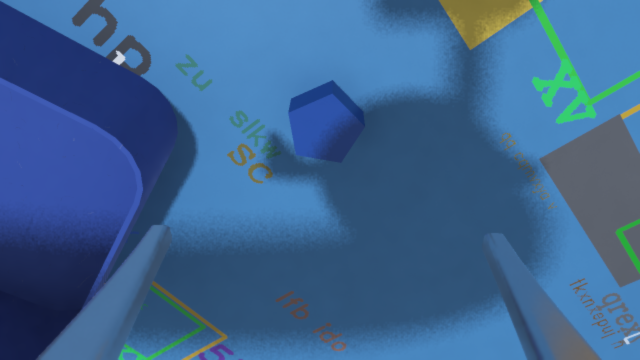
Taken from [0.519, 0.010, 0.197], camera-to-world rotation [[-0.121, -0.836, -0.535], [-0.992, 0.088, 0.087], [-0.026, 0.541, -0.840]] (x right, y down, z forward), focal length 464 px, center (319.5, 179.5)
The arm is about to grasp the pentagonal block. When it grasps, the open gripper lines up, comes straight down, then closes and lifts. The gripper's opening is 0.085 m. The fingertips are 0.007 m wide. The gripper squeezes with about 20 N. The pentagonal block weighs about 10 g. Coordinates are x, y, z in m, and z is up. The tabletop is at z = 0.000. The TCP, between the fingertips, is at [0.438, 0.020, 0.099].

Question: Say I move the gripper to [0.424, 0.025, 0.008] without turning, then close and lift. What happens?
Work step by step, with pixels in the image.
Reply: Open fingertips: [229, 130] and [416, 134]
Their height above the table: 0.008 m
Way in: clear.
The fingers overlap it by 0.008 m from their tips.
Width at the pads: 0.028 m
Once gripped, the pads press on it about 20° from head-on.
Weight: about 10 g
Center of mass: [324, 123], 0.005 m horizontally from the middle of where it's gripped
The pads can hold that.
Answer: It's held firmly, and lifts cleanly.

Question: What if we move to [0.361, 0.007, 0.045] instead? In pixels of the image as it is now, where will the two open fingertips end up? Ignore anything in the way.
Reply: [282, 287] and [469, 291]

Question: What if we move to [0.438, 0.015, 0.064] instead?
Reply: [216, 166] and [471, 171]

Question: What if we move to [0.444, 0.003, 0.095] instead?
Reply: [231, 202] and [546, 209]

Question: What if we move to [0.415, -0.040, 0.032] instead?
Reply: [378, 159] and [587, 164]

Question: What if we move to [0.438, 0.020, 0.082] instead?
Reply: [187, 198] and [468, 204]
